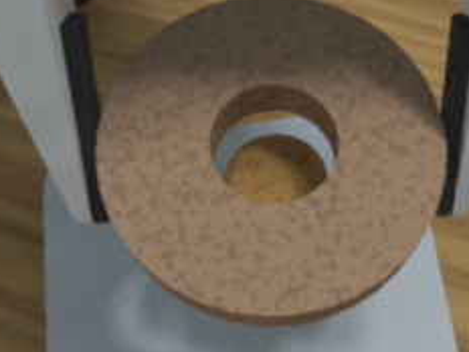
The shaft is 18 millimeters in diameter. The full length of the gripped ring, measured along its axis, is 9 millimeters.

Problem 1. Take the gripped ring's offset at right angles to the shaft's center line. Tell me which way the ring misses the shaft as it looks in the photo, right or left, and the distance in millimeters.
Right, 1 millimeter
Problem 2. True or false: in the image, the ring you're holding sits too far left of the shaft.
False
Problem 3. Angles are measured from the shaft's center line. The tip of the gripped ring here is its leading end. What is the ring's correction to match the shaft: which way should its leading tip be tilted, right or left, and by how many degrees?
Right, 6 degrees
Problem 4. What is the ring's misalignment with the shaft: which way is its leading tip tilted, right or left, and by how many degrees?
Left, 6 degrees
